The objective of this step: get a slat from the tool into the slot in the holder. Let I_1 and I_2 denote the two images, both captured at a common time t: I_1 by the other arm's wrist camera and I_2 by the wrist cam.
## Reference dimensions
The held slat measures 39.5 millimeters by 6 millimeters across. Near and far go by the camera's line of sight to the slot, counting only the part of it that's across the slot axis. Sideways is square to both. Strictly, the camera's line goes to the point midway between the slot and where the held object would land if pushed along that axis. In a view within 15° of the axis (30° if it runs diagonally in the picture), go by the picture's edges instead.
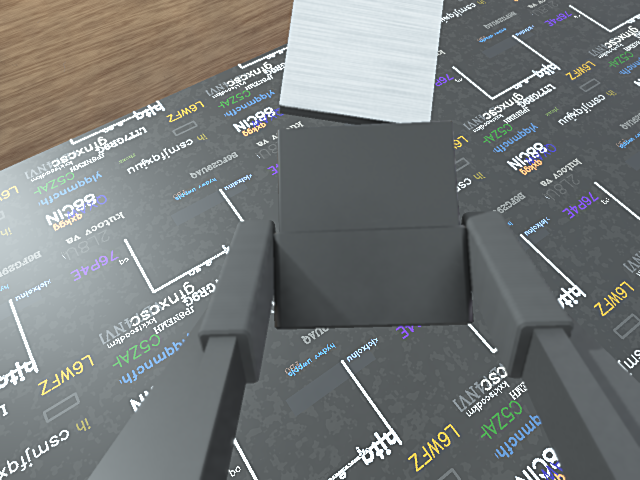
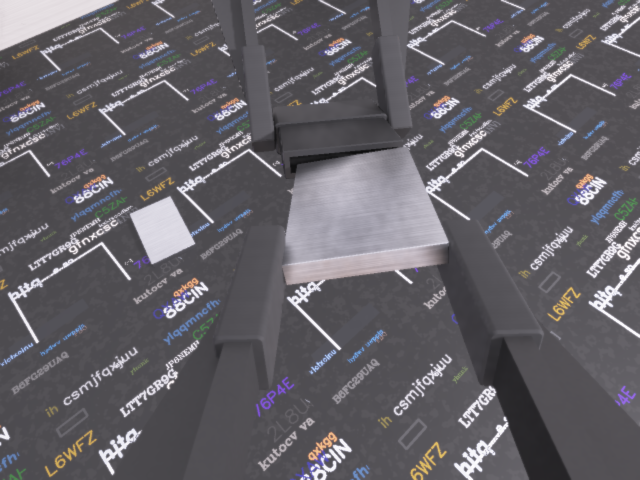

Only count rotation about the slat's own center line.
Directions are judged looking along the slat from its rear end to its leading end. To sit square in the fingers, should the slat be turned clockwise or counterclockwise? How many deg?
Clockwise, 8°
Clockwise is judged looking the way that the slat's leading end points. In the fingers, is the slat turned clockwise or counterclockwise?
Counterclockwise
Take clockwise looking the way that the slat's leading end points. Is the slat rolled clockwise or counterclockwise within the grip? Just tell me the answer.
Counterclockwise
